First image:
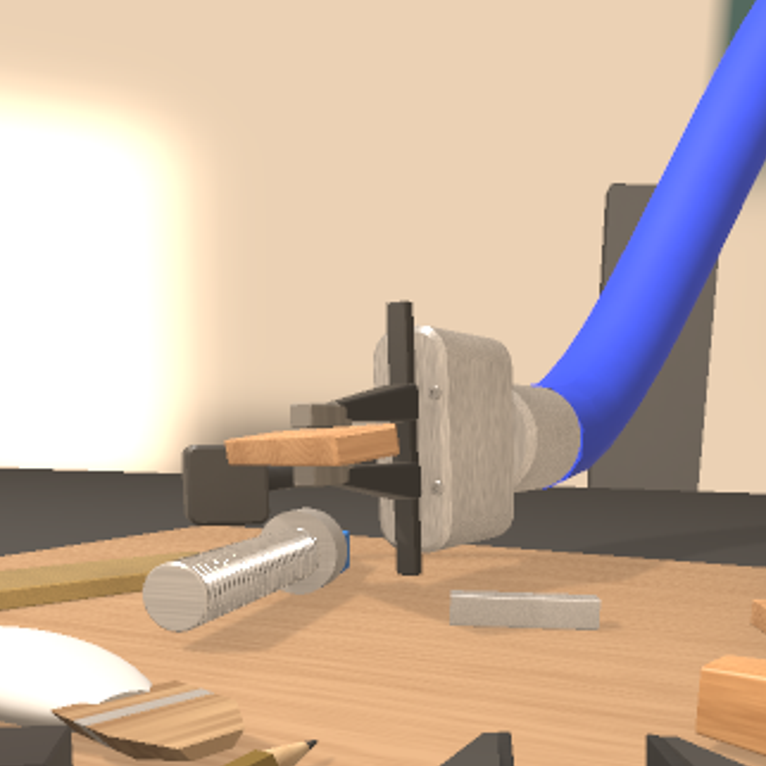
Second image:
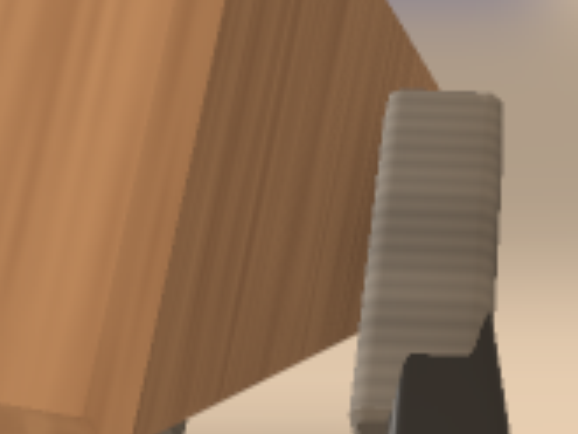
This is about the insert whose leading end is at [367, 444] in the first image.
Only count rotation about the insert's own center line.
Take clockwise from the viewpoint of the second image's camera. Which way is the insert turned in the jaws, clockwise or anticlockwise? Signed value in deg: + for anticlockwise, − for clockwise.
-7

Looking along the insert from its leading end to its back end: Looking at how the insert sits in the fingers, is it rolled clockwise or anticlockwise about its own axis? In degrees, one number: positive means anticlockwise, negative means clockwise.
7

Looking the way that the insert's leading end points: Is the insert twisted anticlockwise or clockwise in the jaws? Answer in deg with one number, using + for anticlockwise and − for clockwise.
-7
